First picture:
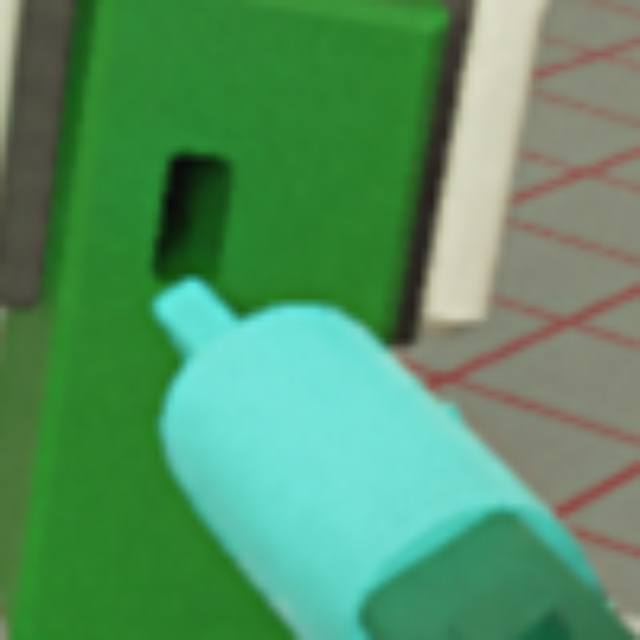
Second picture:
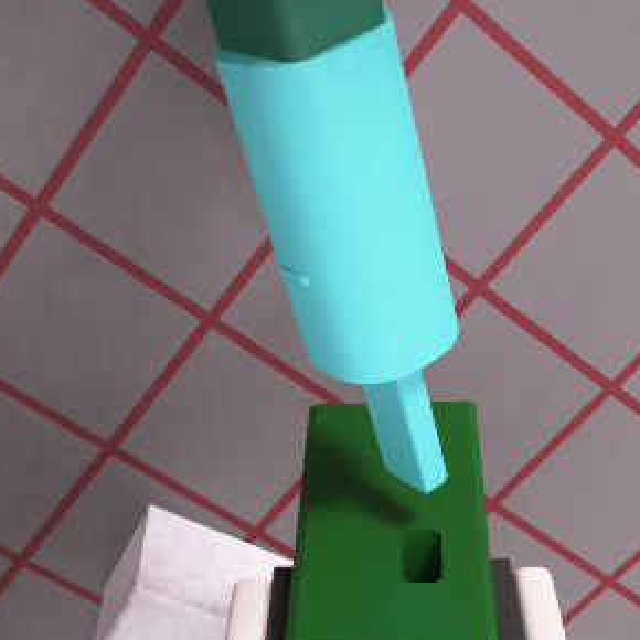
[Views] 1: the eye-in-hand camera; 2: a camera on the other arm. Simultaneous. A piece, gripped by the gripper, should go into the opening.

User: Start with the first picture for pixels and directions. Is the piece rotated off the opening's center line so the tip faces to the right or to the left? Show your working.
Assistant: Tip at [200, 335]
30 mm back along its center line: [440, 597]
If it were straight, that would be at [298, 583]
The difference has a component of 126.7 px to the right
At about 26.07 px/mm, that's 126.7 / 26.07 = 4.9 mm
Its rear end leans asin(4.9 / 30) = 9° that way, so its tip points to the left
So: left
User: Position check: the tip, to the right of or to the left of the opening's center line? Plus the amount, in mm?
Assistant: left, 1.7 mm
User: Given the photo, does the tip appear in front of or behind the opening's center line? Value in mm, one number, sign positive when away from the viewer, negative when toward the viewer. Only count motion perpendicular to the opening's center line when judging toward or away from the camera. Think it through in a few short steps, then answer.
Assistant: The first picture: tip at [200, 335], opening at [192, 220]
The second picture: tip at [416, 475], opening at [422, 555]
Let g be the gap along the axis, d the offset away from the first picture's camera, and s the offset to the right in the first picture
s ≈ -1.7 mm
In the first picture it looks 4.9 mm out along the axis: 0.31 g + 0.95 d + 0.02 s = 4.9
In the second picture it looks 6.4 mm out along the axis: 0.76 g + 0.56 d - 0.32 s = 6.4
Solving: g = 5.1 mm, d = 3.5 mm
So: 3.5
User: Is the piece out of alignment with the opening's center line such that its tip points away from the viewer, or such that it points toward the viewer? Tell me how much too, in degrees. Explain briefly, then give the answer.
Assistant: Tip at [200, 335]
30 mm back along its center line: [440, 597]
If it were straight, that would be at [298, 583]
The difference has a component of 71.0 px away from the viewer
At about 23.67 px/mm, that's 71.0 / 23.67 = 3.0 mm
Its rear end leans asin(3.0 / 30) = 6° that way, so its tip points toward the viewer
So: toward, 6 degrees
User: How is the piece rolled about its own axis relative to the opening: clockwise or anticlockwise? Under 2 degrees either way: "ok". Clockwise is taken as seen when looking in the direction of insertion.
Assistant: anticlockwise
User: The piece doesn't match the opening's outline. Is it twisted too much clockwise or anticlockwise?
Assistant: anticlockwise
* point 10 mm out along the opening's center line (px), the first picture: [220, 285]
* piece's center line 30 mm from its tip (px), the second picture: [319, 105]
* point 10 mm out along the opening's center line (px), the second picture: [420, 453]
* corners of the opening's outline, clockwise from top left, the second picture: [402, 530], [440, 529], [443, 582], [402, 583]
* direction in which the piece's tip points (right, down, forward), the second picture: [0.22, 0.76, 0.61]
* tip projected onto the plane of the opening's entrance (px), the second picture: [417, 524]
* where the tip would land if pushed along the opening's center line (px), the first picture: [186, 301]
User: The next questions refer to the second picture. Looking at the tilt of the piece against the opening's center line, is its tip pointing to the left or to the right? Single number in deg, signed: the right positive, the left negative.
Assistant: 11
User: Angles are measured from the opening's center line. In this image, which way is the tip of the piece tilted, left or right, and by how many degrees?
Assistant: Right, 11 degrees
